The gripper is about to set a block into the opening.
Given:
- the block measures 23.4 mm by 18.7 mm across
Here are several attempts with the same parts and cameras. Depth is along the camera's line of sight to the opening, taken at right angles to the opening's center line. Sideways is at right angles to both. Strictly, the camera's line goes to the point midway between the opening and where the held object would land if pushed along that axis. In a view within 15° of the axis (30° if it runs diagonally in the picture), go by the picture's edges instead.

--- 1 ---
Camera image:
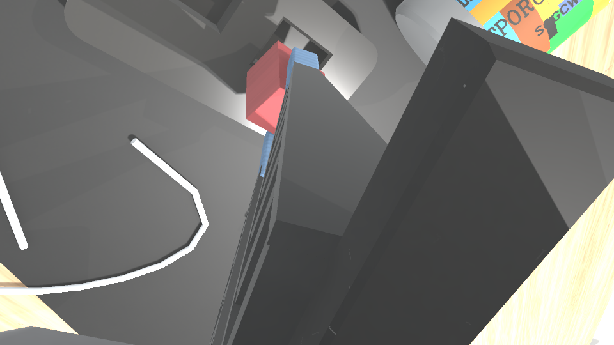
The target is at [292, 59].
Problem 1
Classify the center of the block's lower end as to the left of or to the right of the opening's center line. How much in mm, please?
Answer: 4.5 mm left
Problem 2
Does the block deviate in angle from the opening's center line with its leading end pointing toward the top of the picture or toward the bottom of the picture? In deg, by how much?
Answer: 15° up
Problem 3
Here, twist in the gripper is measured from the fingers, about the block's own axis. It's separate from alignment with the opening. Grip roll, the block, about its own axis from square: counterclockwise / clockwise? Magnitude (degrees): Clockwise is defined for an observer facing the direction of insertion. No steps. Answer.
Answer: 21° clockwise
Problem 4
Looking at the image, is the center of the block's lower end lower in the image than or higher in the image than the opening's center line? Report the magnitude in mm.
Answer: 2.3 mm lower

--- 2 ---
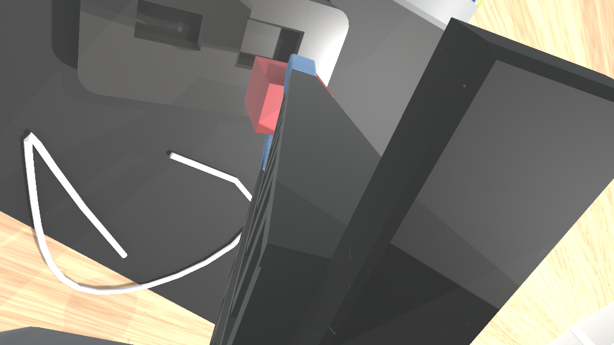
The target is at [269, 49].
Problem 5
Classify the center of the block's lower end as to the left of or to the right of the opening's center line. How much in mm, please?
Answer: 4.0 mm left
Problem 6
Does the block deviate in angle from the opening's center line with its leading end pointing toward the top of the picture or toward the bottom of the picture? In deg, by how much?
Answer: 2° down
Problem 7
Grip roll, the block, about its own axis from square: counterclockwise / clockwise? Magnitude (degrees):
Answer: 1° counterclockwise
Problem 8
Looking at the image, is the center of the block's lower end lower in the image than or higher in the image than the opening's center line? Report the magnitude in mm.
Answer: 3.4 mm lower

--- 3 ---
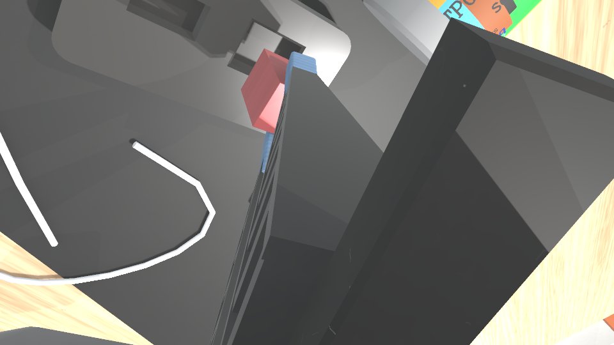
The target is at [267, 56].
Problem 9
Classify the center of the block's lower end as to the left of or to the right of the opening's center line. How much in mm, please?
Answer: 0.9 mm left
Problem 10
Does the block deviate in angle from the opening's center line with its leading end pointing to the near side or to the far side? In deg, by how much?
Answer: 2° to the near side
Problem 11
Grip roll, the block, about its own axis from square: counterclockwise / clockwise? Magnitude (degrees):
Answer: 12° clockwise
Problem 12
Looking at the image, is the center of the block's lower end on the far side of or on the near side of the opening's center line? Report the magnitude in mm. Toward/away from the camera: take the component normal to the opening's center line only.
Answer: 1.8 mm to the far side

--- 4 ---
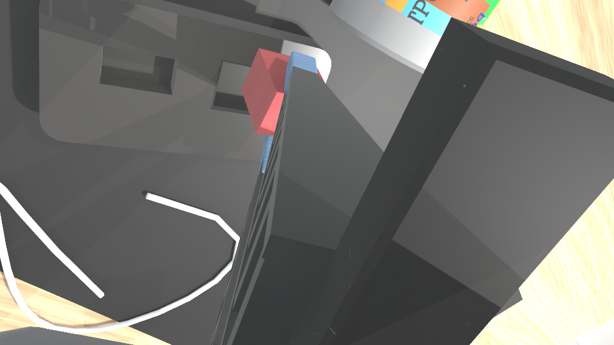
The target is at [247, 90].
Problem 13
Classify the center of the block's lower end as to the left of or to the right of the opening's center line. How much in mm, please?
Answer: 13.6 mm right
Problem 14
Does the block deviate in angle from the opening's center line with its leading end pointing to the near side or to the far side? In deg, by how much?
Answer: 12° to the near side
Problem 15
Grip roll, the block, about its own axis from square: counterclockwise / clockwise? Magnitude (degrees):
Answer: 3° clockwise
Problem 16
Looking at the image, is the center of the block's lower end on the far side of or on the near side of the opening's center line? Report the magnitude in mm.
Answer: 5.9 mm to the near side
